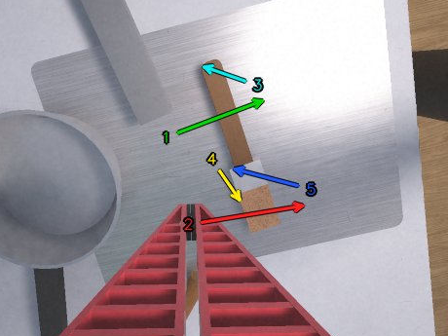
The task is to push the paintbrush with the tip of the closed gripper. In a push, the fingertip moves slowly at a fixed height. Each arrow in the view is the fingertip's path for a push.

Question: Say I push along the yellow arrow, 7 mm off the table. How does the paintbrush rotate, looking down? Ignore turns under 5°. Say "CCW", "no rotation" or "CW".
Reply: no rotation
